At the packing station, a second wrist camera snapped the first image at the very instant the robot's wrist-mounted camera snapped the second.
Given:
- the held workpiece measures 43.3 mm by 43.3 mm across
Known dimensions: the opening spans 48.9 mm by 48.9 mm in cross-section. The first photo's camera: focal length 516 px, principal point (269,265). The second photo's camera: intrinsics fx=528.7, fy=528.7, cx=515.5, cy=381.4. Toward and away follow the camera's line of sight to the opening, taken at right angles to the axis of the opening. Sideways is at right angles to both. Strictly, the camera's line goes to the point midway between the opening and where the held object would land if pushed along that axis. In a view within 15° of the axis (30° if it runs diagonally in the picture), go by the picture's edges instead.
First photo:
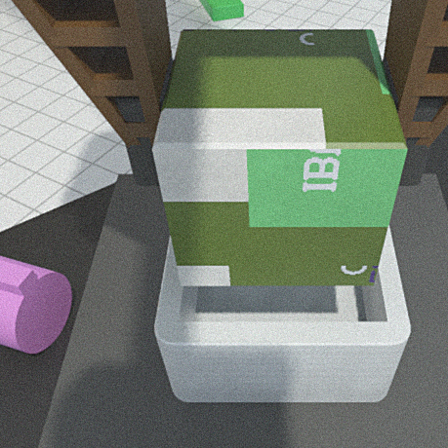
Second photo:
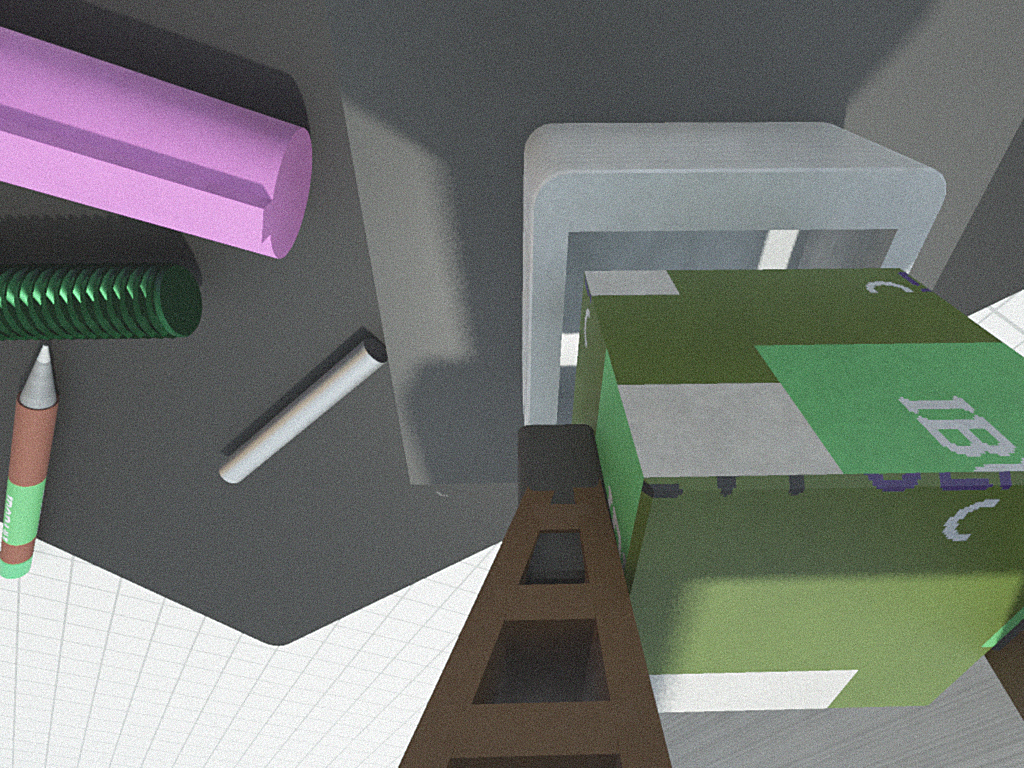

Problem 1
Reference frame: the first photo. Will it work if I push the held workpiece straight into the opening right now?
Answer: Yes. It's lined up and straight, so push it straight in.
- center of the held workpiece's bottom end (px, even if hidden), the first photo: (276,220)
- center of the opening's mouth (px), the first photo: (281,245)
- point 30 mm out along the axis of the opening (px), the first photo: (284,152)
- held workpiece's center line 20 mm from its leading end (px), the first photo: (277,156)
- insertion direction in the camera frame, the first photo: [0.00, 0.65, 0.76]
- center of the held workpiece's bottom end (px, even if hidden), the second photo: (706,391)
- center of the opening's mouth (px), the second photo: (699,365)
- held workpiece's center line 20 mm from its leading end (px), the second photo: (753,484)
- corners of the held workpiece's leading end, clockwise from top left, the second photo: (588,273), (888,270), (793,477), (570,481)
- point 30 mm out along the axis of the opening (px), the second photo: (768,499)
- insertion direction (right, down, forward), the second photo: [-0.02, -0.61, 0.80]
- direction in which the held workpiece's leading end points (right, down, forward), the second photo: [-0.02, -0.60, 0.80]
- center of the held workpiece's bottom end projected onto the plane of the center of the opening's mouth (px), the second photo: (692,362)
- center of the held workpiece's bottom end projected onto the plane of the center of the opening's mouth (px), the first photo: (276,242)
